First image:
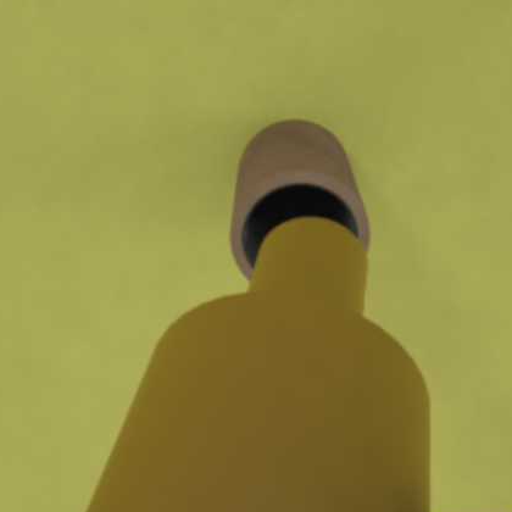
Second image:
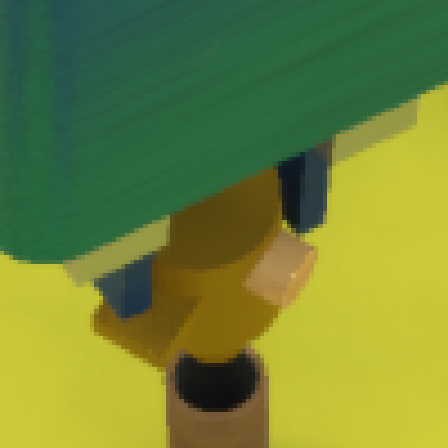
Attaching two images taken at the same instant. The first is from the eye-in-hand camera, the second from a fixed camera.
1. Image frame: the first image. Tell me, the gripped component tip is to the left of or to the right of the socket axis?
Right

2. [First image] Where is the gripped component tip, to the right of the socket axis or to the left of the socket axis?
Right

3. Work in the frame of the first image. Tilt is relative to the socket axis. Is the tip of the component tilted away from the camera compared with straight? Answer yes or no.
no

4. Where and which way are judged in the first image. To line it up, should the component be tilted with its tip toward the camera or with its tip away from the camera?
Tilt it 11° with its tip away from the camera.

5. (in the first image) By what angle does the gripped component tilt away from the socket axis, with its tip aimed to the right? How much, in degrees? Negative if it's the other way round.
11

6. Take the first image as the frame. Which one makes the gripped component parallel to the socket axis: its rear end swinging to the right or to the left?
Right

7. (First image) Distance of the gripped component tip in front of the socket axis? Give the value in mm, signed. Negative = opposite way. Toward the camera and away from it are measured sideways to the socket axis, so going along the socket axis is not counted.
1

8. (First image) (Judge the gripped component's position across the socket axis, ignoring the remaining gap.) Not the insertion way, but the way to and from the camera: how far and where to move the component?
1 mm farther from the camera
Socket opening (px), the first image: (299, 238)
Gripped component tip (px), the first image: (313, 261)
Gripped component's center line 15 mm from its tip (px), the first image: (292, 359)
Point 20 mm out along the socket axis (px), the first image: (307, 319)
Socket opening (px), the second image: (216, 377)
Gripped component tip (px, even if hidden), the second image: (214, 330)
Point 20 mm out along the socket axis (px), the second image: (212, 301)
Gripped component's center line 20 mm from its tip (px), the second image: (209, 282)
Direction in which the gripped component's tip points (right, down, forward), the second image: [-0.02, 0.27, 0.96]
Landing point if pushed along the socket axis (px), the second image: (216, 368)
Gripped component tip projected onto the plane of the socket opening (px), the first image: (308, 226)
